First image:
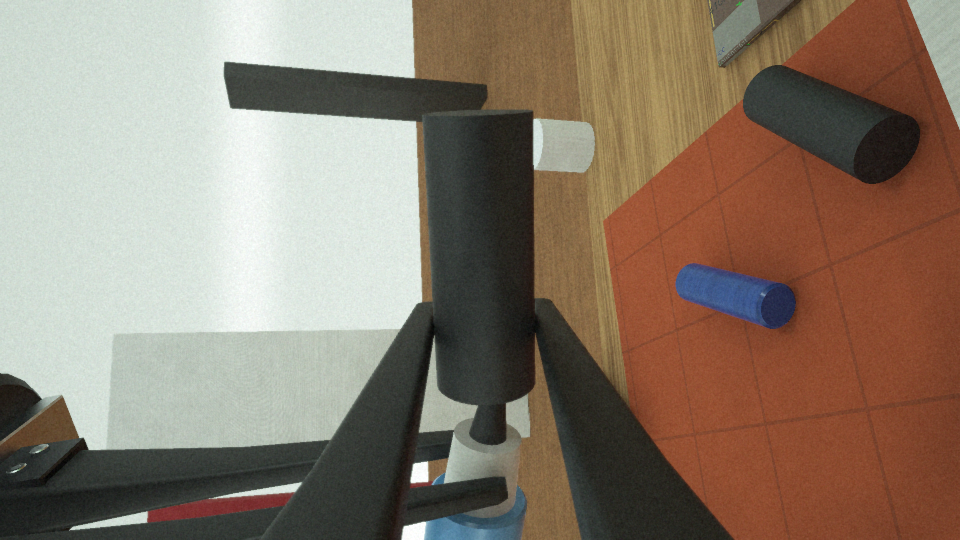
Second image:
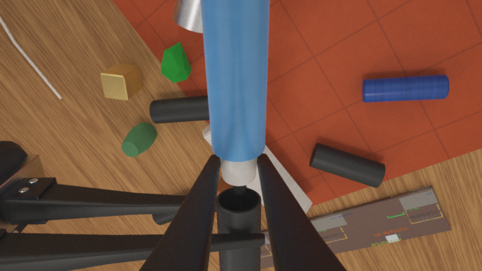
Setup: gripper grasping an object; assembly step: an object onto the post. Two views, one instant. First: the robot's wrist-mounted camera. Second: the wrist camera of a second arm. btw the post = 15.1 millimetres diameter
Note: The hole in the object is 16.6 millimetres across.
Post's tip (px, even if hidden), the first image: (494, 393)
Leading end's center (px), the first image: (486, 382)
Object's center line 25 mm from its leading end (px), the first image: (482, 257)
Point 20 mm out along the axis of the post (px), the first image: (508, 297)
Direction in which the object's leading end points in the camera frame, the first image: [0.03, 0.96, 0.29]
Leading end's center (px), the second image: (238, 198)
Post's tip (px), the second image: (239, 191)
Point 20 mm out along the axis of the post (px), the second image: (240, 224)
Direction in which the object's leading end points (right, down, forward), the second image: [-0.02, -0.91, -0.41]
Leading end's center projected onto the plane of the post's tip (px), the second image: (238, 194)
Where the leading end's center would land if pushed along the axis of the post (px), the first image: (484, 393)
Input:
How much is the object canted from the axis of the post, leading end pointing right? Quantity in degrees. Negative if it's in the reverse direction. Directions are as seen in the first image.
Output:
+9
